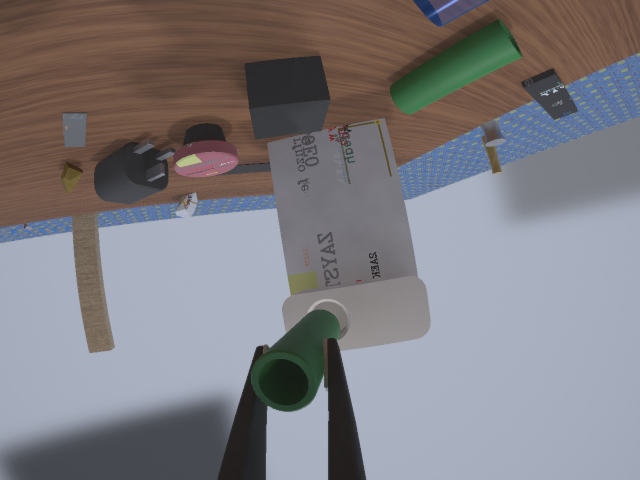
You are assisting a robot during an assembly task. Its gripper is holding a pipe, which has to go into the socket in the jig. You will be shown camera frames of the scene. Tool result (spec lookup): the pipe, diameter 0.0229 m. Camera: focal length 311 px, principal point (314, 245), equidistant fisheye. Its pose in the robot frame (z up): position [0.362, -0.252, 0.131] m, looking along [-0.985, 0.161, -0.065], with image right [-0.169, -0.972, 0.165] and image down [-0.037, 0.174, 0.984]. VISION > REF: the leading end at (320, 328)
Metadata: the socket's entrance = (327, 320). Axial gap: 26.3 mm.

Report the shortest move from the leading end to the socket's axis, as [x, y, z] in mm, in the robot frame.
[0.0, -0.8, 1.0]
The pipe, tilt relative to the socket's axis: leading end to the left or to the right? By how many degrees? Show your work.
Leading end at (320, 328)
50 mm back along its center line: (302, 355)
If it were straight, that would be at (302, 355)
The difference has a component of 0.1 px to the left
At about 2.34 px/mm, that's 0.1 / 2.34 = 0.0 mm
Its back end leans asin(0.0 / 50) = 0° that way
So: 0 deg
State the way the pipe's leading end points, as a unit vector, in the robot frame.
[-1.00, 0.00, 0.00]
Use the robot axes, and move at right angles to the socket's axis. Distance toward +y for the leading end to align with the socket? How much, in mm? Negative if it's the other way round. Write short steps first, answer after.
Move to the right ≈ 0.9 mm, along [0.00, -0.99, 0.17]
Move toward the bottom of the picture ≈ 0.8 mm, along [0.00, 0.17, 0.99]
y: 0.9 × -0.99 + 0.8 × 0.17 = -0.8 mm
So: -0.8
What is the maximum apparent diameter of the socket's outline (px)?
39 px
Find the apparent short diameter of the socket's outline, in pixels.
37 px
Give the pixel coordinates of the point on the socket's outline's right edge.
(347, 321)
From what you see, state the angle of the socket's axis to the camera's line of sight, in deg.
14 deg
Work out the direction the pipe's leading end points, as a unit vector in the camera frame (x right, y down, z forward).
[0.17, 0.04, 0.98]
